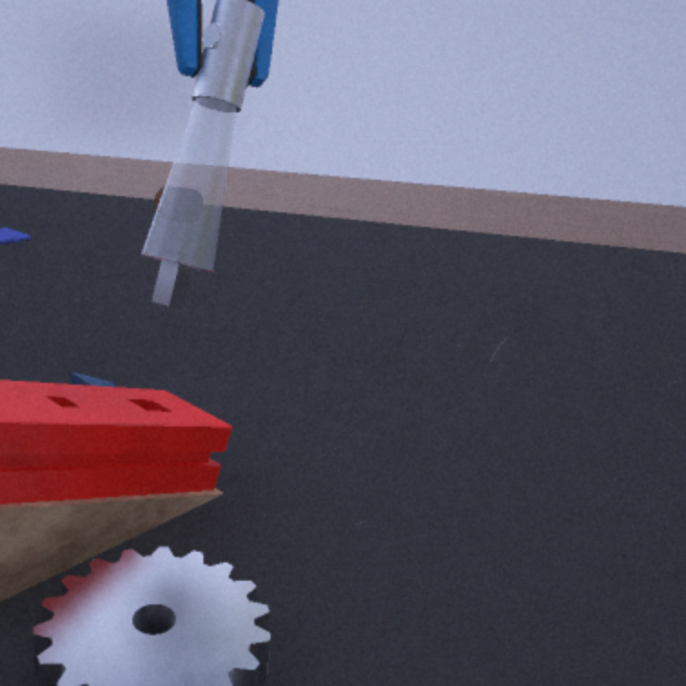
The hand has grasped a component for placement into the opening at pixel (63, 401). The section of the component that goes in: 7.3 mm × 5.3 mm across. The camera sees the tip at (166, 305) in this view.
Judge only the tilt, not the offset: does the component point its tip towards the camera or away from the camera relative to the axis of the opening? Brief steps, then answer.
If it were straight, the component would be seen about 83° from end-on
It's seen about 89° from end-on
Its tail end leans 89 - 83 = 6° away from the camera, so its tip points towards the camera
So: towards
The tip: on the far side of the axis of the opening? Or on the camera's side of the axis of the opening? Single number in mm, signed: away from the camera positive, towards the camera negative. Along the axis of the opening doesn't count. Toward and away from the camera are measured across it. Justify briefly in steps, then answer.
Tip at (166, 305), opening at (63, 401)
Gap along the axis ≈ 29.9 mm
Pushed straight in, it lands at (138, 407)
Its miss has a component of 13.0 px away from the camera
Scale that way ≈ 0.94 px/mm
Offset = 13.0 / 0.94 = 13.8 mm
So: 13.8
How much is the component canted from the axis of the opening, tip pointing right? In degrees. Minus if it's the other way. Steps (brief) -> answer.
Tip at (166, 305)
50 mm back along its center line: (209, 131)
If it were straight, that would be at (216, 130)
The difference has a component of 5.1 px left
At about 3.62 px/mm, that's 5.1 / 3.62 = 1.4 mm
Its tail end leans asin(1.4 / 50) = 2° that way, so its tip points right
So: 2
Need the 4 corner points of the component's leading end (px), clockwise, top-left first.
(151, 301), (165, 304), (182, 308), (168, 305)
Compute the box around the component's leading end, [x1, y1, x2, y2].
[151, 301, 182, 308]
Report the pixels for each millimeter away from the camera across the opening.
1.0
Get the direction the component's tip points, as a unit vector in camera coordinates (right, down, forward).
[-0.24, 0.97, -0.03]
